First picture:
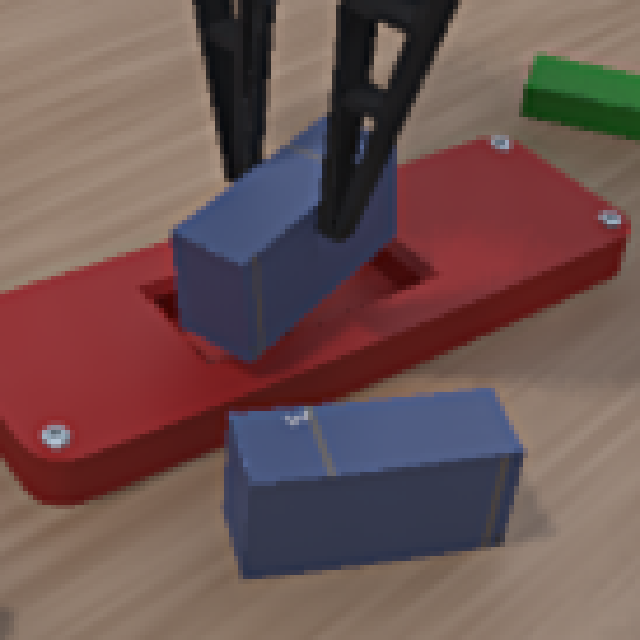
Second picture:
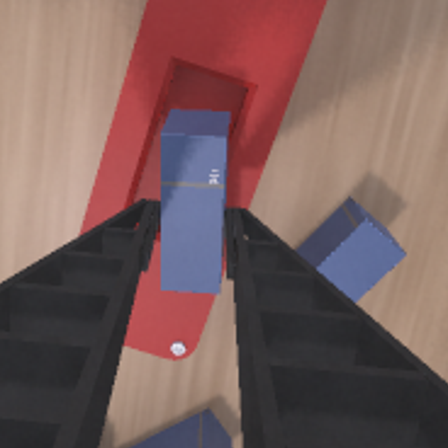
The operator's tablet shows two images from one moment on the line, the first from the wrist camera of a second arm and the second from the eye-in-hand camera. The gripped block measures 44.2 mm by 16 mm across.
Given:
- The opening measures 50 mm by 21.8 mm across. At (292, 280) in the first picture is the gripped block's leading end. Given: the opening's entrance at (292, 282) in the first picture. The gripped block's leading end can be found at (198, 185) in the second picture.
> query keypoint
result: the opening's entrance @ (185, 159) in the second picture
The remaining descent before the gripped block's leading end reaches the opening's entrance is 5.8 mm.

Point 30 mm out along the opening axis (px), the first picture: (305, 149)
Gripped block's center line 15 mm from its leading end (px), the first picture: (289, 216)
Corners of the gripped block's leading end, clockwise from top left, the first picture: (180, 328), (329, 207), (396, 236), (250, 364)
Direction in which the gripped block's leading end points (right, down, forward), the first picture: [0.02, 0.86, 0.51]
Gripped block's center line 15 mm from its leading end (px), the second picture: (194, 206)
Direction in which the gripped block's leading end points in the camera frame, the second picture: [0.12, -0.40, 0.91]
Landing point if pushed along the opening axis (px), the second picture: (198, 179)
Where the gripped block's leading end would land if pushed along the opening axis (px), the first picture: (290, 305)
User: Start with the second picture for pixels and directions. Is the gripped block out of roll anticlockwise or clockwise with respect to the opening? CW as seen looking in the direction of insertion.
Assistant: Anticlockwise
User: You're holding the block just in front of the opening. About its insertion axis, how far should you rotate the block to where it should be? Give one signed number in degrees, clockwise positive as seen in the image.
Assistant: +17°
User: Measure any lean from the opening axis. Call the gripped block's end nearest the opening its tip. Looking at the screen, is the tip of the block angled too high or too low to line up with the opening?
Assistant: Too high
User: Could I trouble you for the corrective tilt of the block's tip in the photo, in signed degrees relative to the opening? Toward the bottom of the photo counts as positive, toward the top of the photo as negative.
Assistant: +7°
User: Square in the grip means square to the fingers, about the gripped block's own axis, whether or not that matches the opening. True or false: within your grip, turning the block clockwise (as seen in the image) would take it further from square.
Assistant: False
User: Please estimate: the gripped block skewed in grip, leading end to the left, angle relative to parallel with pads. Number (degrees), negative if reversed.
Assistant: -3
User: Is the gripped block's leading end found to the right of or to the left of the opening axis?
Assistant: Right
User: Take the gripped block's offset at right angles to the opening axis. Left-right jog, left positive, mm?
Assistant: 4 mm
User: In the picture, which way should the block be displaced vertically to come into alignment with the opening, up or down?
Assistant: Up
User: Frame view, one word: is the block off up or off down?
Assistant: down
